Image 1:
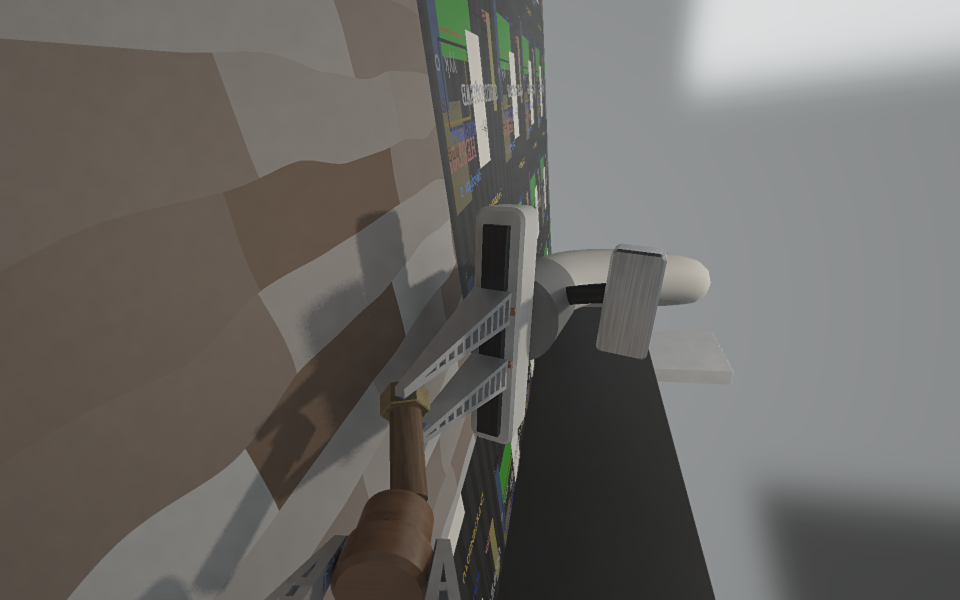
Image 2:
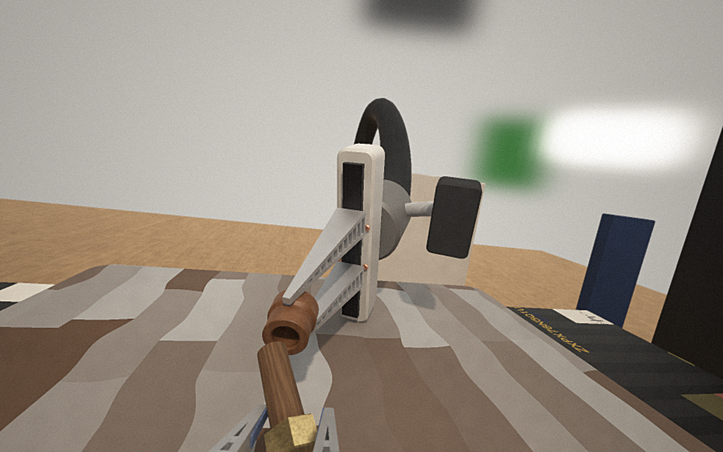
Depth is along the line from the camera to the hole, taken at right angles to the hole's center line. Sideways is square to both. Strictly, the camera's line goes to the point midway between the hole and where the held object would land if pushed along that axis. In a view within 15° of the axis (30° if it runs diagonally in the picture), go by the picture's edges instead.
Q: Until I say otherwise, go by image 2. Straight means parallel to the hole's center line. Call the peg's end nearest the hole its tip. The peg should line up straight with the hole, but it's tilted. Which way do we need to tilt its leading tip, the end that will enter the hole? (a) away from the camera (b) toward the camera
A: a
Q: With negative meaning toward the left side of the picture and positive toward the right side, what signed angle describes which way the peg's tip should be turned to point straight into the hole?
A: +29°
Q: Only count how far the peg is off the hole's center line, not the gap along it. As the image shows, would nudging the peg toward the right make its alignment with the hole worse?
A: No
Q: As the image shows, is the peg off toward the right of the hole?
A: No
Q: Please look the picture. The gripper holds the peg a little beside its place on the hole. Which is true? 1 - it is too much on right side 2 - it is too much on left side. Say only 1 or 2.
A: 2
